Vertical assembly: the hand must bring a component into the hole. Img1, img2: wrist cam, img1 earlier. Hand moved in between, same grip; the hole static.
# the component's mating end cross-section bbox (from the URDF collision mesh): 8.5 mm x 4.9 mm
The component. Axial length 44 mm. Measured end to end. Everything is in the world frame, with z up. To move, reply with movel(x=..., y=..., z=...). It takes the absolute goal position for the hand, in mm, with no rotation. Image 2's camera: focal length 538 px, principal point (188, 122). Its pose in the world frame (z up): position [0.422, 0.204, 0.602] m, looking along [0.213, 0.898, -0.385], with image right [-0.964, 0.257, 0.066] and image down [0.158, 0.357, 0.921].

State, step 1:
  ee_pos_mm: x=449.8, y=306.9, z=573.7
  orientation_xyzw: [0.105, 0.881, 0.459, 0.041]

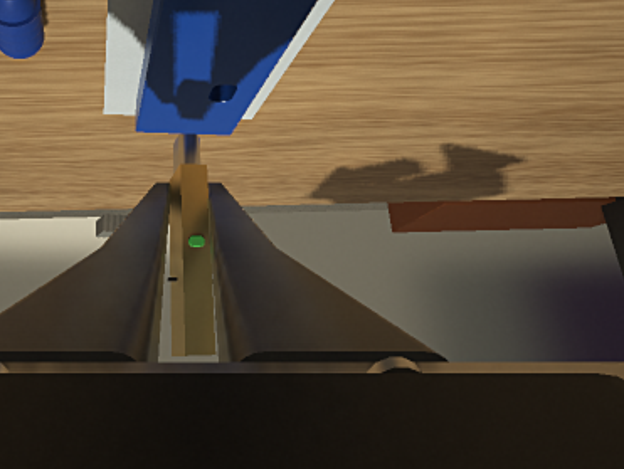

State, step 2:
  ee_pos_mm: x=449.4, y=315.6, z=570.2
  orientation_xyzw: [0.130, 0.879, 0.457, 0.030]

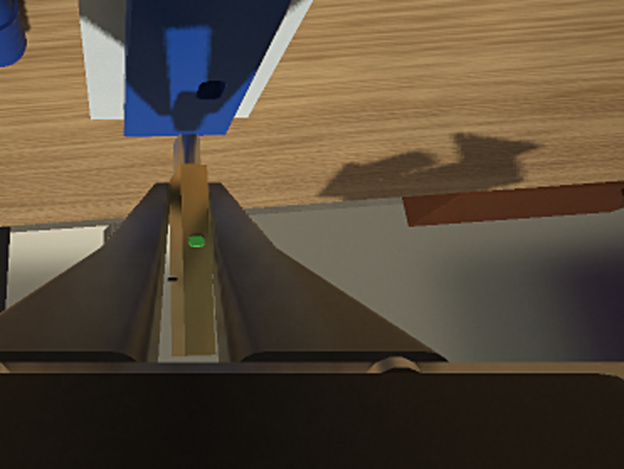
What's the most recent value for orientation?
[0.130, 0.879, 0.457, 0.030]
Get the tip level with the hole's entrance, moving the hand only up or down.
movel(x=449.4, y=315.6, z=558.4)
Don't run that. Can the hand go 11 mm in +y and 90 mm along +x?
movel(x=539.4, y=326.6, z=570.2)
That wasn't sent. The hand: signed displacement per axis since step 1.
x=-0.4, y=8.7, z=-3.5
